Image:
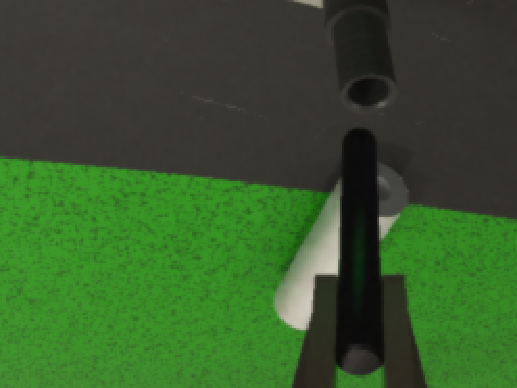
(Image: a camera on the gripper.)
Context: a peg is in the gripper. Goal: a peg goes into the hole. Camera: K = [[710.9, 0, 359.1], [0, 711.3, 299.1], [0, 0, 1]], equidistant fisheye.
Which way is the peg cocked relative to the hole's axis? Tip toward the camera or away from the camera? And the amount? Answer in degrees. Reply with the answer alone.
Away, 17.8°

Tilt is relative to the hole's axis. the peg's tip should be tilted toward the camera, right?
yes

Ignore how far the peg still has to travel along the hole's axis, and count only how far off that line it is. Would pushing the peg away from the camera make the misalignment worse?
Yes

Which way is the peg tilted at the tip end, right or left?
Right

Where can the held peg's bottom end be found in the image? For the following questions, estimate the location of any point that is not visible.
(359, 141)

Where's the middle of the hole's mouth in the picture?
(369, 94)

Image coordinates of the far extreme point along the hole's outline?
(371, 108)

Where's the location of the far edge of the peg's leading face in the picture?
(361, 153)

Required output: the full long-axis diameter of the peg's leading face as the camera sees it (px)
29 px

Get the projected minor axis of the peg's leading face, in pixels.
24 px

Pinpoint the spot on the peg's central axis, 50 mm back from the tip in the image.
(359, 260)

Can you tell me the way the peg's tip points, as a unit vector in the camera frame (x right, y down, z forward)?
[0.00, -0.72, 0.70]

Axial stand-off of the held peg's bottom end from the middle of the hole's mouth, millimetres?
11.6 mm

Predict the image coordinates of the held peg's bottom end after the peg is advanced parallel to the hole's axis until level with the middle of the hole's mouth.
(355, 111)

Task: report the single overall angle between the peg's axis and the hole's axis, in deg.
18.2°
